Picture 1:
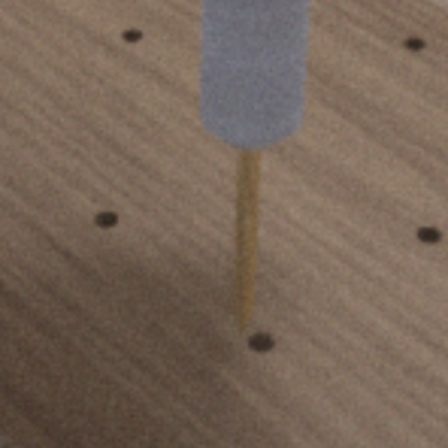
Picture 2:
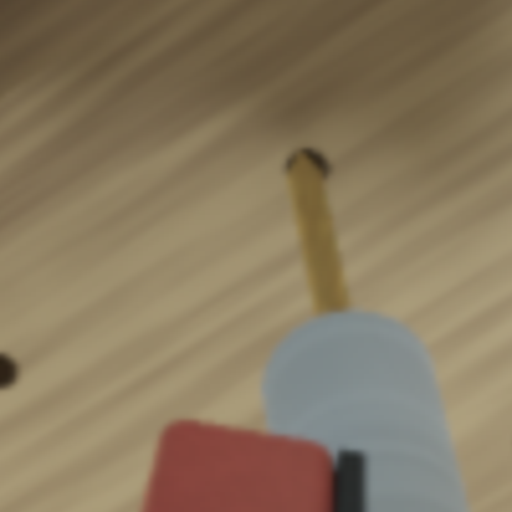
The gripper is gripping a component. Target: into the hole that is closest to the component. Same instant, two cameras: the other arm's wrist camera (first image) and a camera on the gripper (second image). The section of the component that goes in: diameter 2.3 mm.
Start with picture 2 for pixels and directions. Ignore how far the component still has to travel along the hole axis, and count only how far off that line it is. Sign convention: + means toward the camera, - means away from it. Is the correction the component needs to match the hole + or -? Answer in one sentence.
The correction is -.
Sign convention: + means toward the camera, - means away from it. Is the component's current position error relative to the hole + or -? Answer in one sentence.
The error is +.
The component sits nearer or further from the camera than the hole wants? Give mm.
Nearer, 2.1 mm.
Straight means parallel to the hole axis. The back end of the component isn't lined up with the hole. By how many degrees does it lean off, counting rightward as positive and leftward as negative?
+7.2°
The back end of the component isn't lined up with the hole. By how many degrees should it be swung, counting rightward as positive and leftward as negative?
-7.2°
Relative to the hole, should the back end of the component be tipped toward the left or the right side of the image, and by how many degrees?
Toward the left side, 7.2 degrees
